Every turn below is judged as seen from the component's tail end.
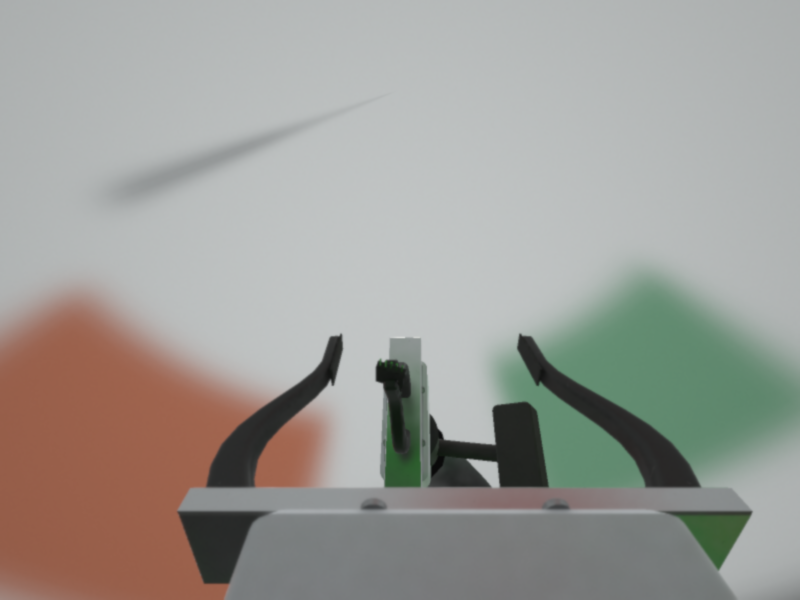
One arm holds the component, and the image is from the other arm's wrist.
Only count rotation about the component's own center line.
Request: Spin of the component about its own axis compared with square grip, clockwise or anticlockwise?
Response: Anticlockwise
